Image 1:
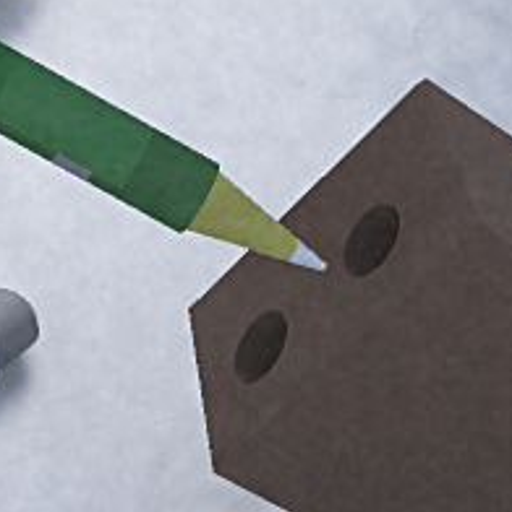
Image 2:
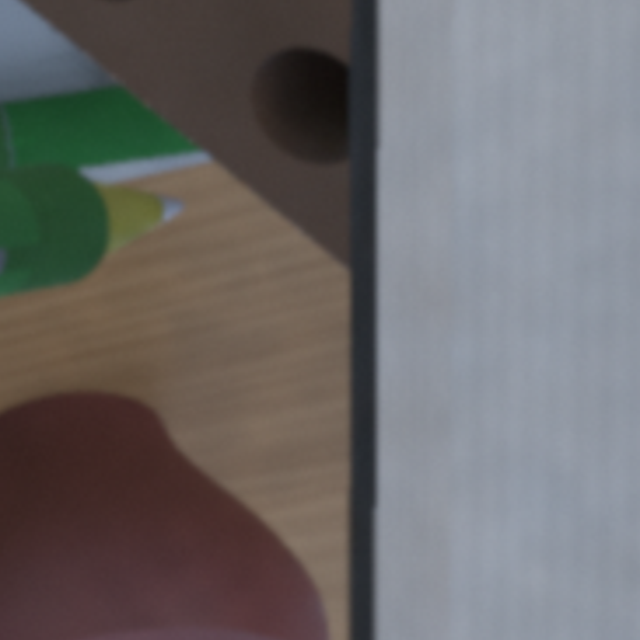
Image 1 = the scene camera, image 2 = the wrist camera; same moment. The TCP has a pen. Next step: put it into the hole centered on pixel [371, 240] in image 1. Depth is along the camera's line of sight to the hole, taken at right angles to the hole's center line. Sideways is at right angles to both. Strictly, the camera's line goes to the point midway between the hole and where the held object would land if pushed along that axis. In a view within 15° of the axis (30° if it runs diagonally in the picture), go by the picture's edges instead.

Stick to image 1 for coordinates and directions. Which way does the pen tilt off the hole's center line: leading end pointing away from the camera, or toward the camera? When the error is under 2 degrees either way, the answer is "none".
toward
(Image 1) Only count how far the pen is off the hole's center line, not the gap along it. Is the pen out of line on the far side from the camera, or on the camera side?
On the camera side, 6 mm.
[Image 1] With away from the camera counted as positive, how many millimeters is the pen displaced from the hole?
-6 mm
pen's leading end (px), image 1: (324, 267)
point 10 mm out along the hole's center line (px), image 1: (301, 197)
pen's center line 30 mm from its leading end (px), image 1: (65, 124)
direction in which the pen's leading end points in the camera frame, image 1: [0.85, 0.50, 0.13]
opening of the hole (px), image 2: (311, 106)
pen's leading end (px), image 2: (178, 205)
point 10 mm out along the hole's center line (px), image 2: (230, 163)
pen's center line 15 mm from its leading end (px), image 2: (51, 224)
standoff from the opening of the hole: 7 mm
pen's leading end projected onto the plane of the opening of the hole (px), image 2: (234, 165)
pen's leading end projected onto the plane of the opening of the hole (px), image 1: (375, 298)
